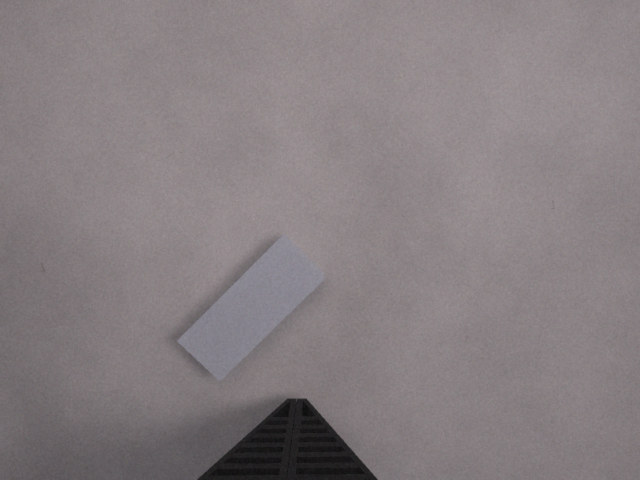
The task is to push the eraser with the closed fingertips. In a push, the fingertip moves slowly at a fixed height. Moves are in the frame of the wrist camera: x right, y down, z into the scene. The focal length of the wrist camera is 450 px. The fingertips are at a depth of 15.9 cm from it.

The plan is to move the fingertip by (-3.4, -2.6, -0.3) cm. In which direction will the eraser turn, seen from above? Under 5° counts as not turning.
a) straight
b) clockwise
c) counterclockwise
b

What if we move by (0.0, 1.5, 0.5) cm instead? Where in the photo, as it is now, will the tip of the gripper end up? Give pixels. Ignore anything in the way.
(297, 446)
